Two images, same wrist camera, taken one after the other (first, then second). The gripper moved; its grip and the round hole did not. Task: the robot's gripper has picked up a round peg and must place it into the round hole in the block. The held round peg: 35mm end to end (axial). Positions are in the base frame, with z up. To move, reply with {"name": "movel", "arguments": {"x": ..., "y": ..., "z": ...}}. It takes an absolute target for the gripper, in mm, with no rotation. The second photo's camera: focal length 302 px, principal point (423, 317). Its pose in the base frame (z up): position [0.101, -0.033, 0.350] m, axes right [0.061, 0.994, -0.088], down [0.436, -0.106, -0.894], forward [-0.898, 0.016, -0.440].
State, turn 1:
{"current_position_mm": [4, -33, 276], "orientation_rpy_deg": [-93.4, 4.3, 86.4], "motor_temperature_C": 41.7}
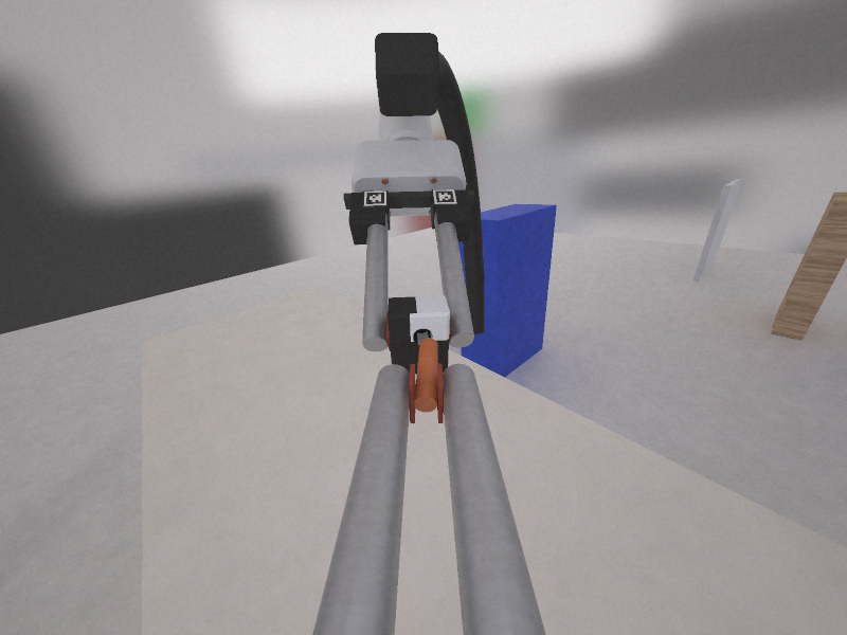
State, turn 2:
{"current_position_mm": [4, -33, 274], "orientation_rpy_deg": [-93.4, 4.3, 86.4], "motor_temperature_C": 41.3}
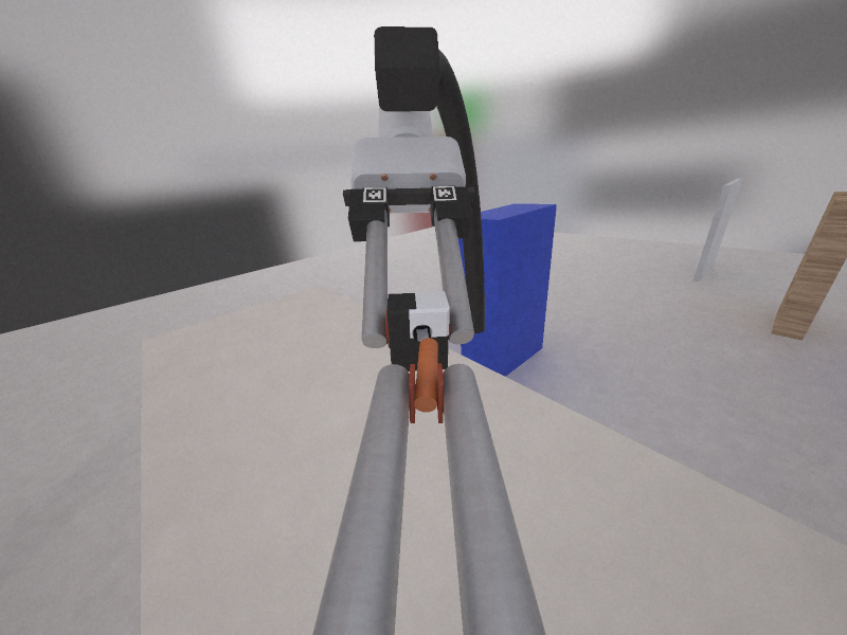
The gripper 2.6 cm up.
{"name": "movel", "arguments": {"x": 4, "y": -33, "z": 300}}
